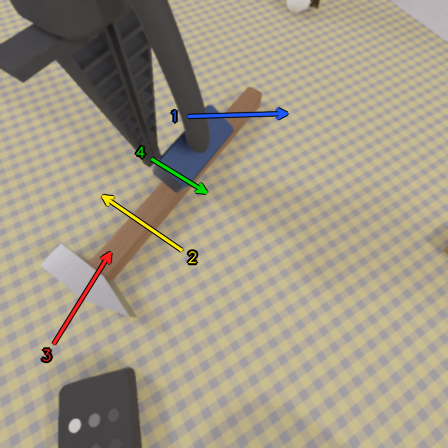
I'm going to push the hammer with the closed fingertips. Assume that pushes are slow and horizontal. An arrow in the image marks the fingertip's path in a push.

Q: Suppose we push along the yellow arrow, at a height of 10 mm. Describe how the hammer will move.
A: It slides, and turns counterclockwise by about 50° (seen from above).

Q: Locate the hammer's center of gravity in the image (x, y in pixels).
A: (107, 259)
